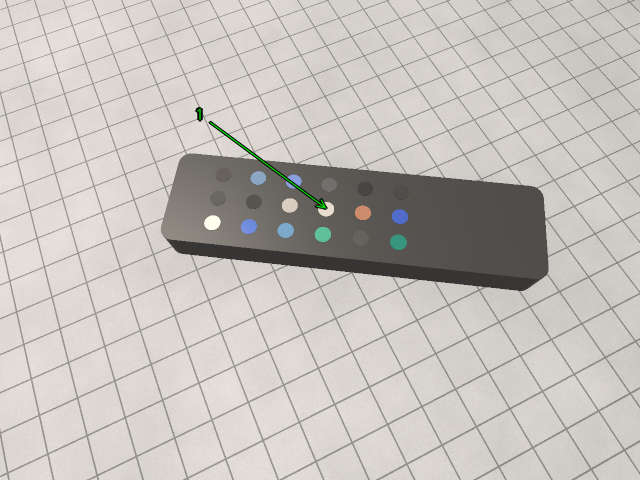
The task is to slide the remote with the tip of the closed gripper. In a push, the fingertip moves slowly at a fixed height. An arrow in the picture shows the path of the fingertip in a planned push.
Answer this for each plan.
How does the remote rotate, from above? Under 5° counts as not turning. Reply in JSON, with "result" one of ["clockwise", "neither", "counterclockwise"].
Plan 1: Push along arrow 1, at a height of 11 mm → {"result": "counterclockwise"}
